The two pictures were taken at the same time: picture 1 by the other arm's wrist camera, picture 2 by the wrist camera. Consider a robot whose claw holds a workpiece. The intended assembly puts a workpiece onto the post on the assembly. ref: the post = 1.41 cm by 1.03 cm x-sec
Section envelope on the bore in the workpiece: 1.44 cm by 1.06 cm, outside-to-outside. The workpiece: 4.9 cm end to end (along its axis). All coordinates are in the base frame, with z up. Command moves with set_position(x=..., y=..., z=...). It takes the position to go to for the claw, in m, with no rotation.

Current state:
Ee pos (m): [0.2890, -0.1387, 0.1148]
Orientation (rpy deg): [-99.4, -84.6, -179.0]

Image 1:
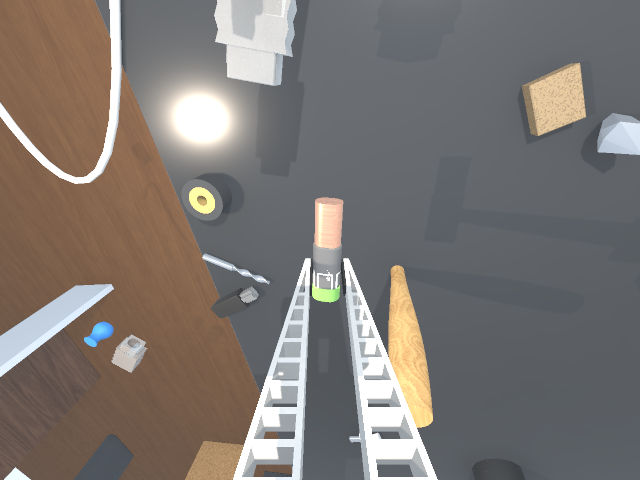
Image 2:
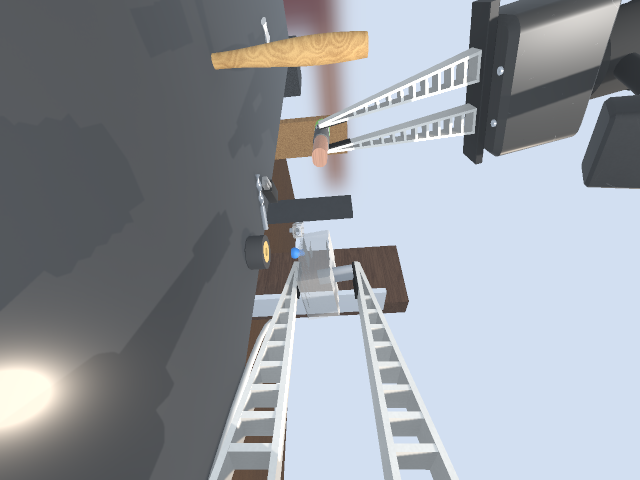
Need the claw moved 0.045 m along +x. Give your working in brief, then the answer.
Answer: Now at [0.2890, -0.1387, 0.1148]
Move by [0.0450, 0.0000, 0.0000]
x: 0.2890 + 0.0450 = 0.3340
y: -0.1387 + 0.0000 = -0.1387
z: 0.1148 + 0.0000 = 0.1148
=> set_position(x=0.3340, y=-0.1387, z=0.1148)
